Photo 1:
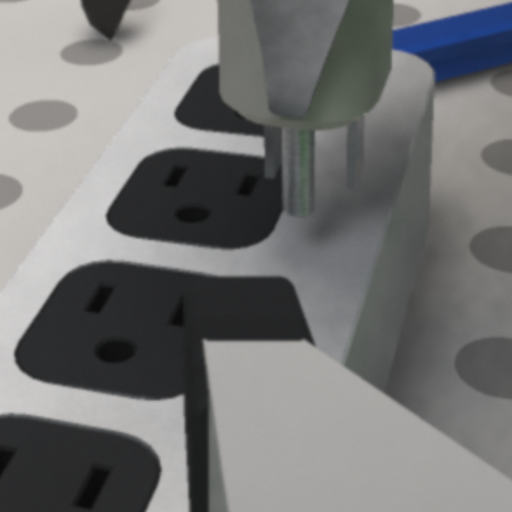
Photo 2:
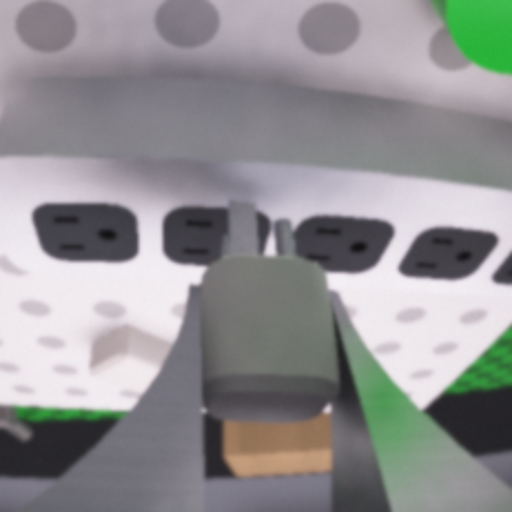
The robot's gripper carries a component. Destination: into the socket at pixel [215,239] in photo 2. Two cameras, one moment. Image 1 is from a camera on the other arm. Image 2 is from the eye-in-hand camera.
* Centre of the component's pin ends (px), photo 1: [307, 191]
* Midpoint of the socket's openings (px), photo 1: [202, 194]
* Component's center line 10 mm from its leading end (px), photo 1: [307, 132]
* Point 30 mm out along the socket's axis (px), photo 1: [195, 28]
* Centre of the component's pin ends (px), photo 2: [259, 220]
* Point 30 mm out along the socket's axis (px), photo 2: [216, 334]
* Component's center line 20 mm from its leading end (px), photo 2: [263, 290]
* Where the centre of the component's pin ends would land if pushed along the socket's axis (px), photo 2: [257, 194]
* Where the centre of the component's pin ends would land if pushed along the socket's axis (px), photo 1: [307, 239]
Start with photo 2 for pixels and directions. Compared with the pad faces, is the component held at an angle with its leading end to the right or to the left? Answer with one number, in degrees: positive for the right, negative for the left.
+1
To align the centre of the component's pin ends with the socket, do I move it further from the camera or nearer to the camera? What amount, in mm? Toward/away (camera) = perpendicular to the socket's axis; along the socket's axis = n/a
18.0 mm further
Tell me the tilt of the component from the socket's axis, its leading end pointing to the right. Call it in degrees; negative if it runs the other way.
+1
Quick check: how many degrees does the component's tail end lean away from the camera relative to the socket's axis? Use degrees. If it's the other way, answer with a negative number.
0
